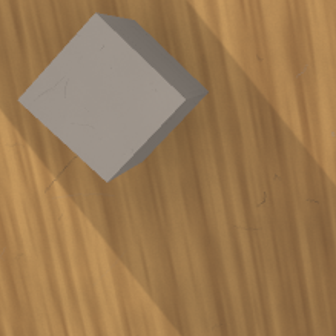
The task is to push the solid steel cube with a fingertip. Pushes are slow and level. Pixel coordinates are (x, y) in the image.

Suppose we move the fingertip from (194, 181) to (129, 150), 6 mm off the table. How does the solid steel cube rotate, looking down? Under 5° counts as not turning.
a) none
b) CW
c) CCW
b
